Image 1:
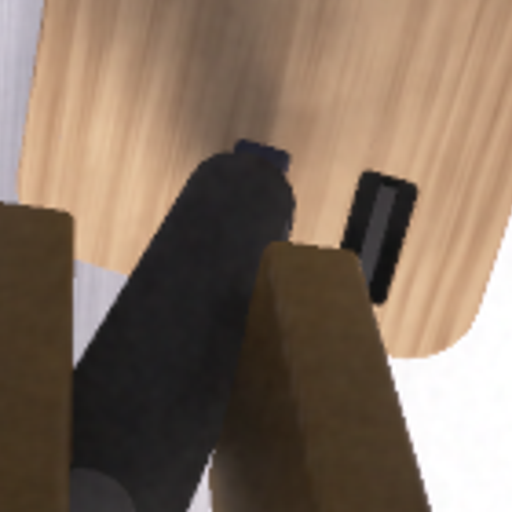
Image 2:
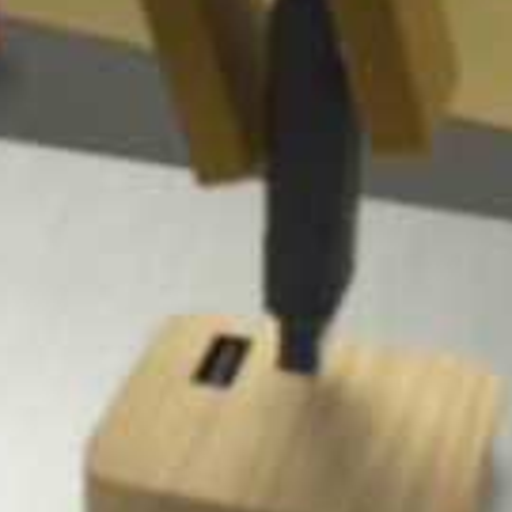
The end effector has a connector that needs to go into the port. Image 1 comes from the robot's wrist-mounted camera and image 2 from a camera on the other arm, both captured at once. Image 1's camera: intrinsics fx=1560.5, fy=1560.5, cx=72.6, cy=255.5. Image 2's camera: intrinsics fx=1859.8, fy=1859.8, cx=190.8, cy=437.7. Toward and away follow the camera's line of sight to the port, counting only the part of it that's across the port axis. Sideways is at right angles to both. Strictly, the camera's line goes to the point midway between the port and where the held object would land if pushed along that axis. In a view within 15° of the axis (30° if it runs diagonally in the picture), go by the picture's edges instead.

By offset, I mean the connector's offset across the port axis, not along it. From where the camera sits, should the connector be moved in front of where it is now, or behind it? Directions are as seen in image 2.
behind

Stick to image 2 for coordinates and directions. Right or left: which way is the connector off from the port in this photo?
It's off to the right.

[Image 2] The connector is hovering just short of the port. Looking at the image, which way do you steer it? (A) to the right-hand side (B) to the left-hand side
B

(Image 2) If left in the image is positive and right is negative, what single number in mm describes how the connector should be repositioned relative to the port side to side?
+10 mm

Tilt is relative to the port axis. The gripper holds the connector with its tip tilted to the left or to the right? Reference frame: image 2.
The tip is tilted to the right.
